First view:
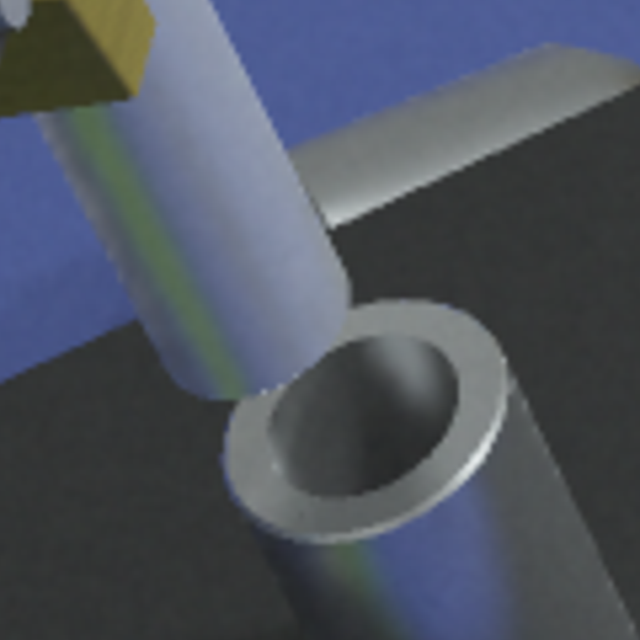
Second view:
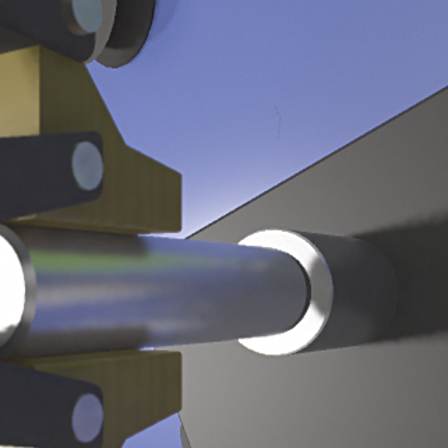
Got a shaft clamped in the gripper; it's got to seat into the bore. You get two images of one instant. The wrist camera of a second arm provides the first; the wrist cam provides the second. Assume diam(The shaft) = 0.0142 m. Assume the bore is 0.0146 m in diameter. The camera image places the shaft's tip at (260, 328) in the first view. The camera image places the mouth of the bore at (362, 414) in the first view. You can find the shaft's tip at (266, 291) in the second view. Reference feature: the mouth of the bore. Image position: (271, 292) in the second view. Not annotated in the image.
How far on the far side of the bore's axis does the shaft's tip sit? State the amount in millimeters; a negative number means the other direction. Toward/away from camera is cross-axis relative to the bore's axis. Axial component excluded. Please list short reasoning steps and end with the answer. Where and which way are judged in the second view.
The second view: tip at (266, 291), bore at (271, 292)
The first view: tip at (260, 328), bore at (362, 414)
Let g be the gap along the axis, d the offset away from the second view's camera, and s the offset downward in the second view
s ≈ -0.1 mm
In the second view it looks 0.7 mm out along the axis: 0.46 g + 0.89 d = 0.7
In the first view it looks 8.4 mm out along the axis: 0.73 g - 0.34 d + 0.59 s = 8.4
Solving: g = 9.6 mm, d = -4.2 mm
So: -4.2
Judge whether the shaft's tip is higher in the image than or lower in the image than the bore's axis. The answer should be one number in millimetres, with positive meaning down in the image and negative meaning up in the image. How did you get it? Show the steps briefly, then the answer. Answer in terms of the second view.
Tip at (266, 291), bore at (271, 292)
Gap along the axis ≈ 9.6 mm
Pushed straight in, it lands at (294, 291)
Its miss has a component of 0.3 px up in the image
Scale that way ≈ 6.0 px/mm
Offset = 0.3 / 6.0 = 0.0 mm
So: 0.0
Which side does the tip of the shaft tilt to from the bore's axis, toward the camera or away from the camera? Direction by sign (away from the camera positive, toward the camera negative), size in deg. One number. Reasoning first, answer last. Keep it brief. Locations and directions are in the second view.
If it were straight, the shaft would be seen about 27° from end-on
It's seen about 27° from end-on
Its tail end leans 27 - 27 = 0°
So: 0
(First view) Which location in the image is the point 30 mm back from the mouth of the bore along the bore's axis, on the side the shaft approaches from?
(210, 114)
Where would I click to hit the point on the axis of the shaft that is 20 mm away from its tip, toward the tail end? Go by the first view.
(156, 127)
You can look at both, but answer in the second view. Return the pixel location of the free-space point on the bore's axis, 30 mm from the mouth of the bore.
(172, 292)
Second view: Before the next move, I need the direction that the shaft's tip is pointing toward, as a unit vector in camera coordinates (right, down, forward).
[0.61, 0.00, 0.79]
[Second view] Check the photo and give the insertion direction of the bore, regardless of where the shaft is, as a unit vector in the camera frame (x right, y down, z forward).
[0.61, 0.00, 0.79]
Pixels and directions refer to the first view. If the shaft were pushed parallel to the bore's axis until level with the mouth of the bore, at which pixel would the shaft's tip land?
(307, 421)
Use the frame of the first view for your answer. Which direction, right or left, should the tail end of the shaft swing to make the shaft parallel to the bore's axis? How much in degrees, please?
0°
